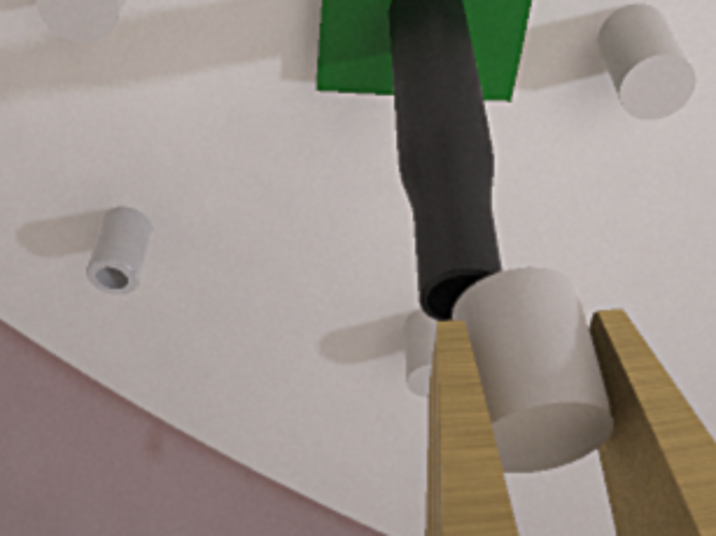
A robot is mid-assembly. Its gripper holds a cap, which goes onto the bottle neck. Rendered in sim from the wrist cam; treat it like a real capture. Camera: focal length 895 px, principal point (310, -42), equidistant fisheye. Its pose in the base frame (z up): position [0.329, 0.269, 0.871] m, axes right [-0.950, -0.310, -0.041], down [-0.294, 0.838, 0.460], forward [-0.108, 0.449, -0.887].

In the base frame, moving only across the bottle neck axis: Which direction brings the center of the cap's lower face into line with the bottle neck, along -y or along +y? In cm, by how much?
0.63 cm +y

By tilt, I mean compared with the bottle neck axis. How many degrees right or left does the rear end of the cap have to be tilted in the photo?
2° left.

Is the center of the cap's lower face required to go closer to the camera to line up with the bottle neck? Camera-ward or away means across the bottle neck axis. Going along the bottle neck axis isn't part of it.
no

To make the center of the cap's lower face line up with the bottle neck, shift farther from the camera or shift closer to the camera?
farther

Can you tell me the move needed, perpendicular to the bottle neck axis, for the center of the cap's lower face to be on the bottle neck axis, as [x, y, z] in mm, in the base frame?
[5.4, 6.3, 0.0]
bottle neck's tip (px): (462, 298)
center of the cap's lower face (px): (515, 307)
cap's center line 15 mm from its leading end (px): (533, 389)
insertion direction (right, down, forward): [0.04, -0.46, 0.89]
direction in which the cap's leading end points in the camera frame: [0.00, -0.49, 0.87]
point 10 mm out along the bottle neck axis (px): (468, 347)
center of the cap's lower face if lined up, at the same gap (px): (465, 326)
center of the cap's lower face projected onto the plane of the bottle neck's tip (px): (511, 279)
